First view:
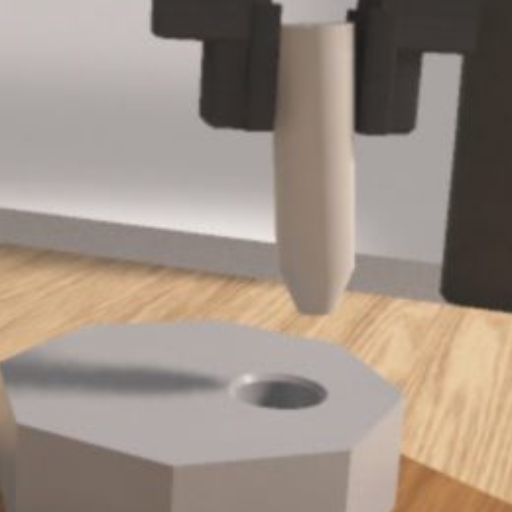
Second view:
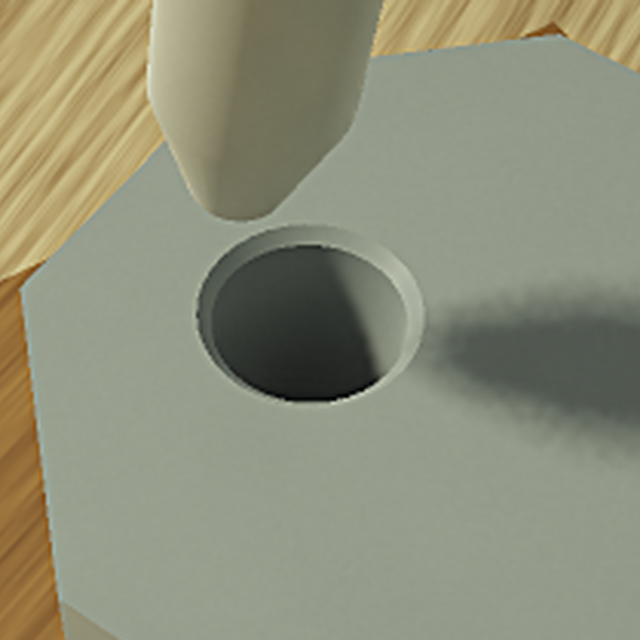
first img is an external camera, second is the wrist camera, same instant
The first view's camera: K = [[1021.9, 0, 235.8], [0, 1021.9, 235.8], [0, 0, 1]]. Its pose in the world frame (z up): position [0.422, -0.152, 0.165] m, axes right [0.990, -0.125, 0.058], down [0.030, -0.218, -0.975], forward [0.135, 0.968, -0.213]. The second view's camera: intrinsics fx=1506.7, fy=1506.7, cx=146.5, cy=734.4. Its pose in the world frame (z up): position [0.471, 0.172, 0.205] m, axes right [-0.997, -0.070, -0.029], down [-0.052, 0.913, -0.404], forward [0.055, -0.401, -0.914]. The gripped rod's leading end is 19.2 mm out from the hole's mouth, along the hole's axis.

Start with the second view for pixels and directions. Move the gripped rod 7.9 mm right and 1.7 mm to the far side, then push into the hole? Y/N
No. Tilt the gripped rod's top 6° left, pivoting on its leading end. Then make that move, and push it straight in.
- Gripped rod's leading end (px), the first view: (316, 309)
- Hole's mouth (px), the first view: (277, 390)
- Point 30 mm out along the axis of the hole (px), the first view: (286, 265)
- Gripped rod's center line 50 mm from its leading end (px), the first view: (312, 92)
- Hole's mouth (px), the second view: (310, 312)
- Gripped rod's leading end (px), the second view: (236, 184)
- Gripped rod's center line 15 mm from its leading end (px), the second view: (259, 47)
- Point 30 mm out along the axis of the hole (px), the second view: (335, 78)
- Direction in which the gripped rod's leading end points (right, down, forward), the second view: [-0.07, 0.41, 0.91]
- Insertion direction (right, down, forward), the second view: [0.03, 0.40, 0.91]
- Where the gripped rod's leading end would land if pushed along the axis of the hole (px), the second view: (232, 322)
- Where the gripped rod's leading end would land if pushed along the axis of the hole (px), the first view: (309, 388)

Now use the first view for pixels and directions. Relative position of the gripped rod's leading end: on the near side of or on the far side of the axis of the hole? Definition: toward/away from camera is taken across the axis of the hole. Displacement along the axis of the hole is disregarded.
Far side

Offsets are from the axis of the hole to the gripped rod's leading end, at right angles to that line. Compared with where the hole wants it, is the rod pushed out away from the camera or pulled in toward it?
Pushed out

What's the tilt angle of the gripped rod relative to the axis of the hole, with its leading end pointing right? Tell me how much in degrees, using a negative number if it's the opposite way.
5

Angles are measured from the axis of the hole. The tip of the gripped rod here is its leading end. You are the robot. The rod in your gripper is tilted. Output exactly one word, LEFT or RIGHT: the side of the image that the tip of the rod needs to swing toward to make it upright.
LEFT
